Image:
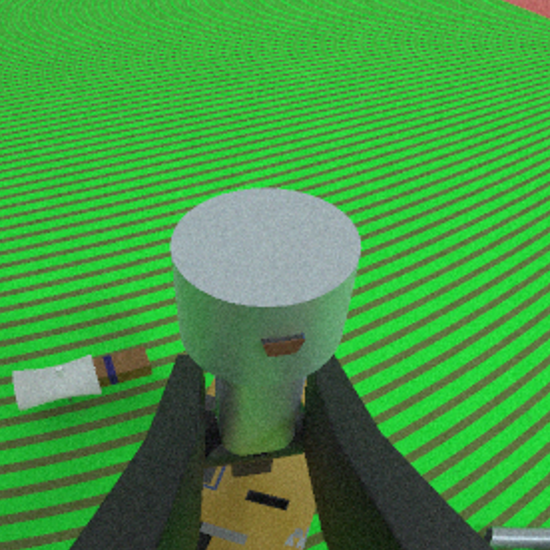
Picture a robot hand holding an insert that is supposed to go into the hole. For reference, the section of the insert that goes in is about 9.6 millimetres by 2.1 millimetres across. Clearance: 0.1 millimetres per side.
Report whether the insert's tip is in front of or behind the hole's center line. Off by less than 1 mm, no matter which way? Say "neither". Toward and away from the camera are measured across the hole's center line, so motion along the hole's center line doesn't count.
Behind

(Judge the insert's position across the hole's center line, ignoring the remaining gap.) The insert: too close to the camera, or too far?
Too far

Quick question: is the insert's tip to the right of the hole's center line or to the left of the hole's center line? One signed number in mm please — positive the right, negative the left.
-4.9

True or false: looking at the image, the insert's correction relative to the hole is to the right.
True

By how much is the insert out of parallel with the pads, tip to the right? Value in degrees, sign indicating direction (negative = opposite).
0

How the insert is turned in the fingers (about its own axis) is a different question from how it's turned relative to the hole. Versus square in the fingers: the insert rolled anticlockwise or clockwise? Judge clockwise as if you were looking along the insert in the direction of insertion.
Anticlockwise

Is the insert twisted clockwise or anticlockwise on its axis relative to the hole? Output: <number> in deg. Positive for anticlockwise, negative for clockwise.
27

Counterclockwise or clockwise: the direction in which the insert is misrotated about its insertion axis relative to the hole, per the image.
counterclockwise

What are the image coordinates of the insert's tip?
(251, 471)

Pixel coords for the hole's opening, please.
(267, 500)

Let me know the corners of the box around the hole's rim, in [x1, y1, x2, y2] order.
[246, 490, 288, 509]

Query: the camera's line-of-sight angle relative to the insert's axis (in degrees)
22 deg

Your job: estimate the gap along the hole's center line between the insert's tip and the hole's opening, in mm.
3.3 mm

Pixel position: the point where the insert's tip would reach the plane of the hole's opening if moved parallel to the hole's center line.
(250, 476)

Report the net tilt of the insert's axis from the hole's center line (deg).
0 deg
